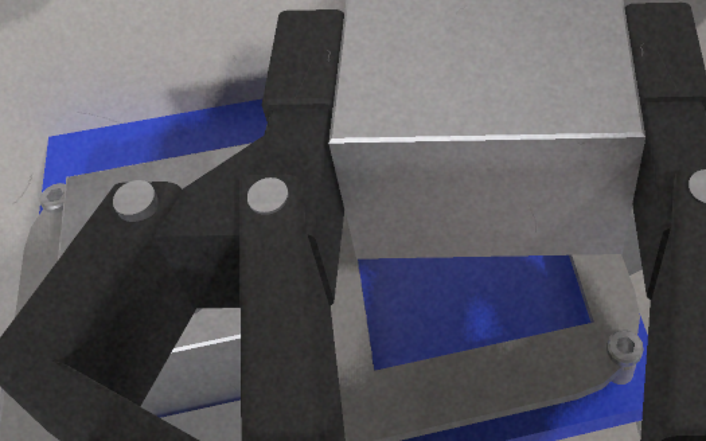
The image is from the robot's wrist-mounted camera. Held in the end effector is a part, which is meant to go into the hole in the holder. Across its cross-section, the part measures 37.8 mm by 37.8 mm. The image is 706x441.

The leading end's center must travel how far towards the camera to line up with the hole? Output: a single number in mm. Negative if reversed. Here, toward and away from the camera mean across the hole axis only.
-5
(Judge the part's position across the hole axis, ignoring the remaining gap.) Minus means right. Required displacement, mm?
5 mm
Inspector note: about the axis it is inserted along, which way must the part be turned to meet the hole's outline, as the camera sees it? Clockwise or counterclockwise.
counterclockwise
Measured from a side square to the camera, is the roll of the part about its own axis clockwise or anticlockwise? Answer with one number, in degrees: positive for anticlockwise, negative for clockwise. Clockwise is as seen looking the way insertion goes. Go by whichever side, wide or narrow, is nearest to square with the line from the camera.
0
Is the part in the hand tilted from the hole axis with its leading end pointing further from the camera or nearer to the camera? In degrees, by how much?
Further, 1 degree
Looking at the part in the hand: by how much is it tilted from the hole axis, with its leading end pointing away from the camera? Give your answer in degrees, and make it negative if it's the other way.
1
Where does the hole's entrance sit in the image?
[462, 249]
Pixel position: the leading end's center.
[487, 149]
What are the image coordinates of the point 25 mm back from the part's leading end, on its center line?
[485, 41]
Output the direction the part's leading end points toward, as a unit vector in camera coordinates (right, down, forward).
[0.02, 0.67, 0.75]
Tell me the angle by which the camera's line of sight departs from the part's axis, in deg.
35 degrees
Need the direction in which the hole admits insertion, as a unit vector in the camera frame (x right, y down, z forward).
[0.02, 0.68, 0.73]
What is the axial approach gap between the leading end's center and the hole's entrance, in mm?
38 mm
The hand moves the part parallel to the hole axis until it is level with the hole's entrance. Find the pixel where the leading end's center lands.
[489, 270]
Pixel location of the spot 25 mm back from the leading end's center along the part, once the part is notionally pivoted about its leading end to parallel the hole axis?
[485, 39]
